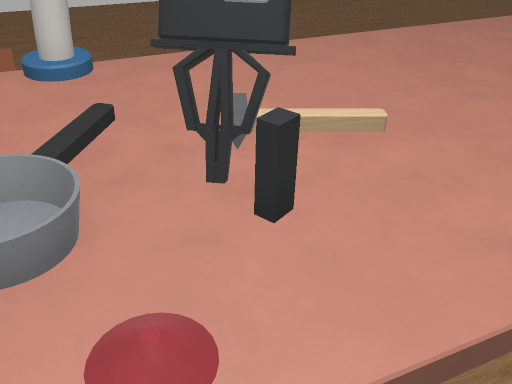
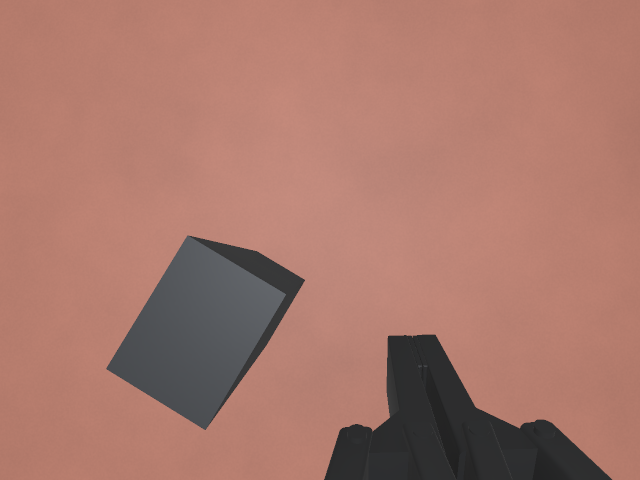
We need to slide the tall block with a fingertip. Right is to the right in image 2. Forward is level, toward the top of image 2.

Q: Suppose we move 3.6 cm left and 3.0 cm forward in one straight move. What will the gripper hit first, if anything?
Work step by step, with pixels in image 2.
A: Path of the gripper's tip: [410, 363] to [302, 272]
Height above the table: 1.1 cm to 1.1 cm
After 2.7 cm, a finger hits the tall block at [223, 403].
Answer: The tall block

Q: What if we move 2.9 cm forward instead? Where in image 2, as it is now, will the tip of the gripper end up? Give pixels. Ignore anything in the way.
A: [409, 274]

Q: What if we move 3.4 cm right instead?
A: [513, 363]

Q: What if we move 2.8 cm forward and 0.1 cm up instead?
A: [411, 280]
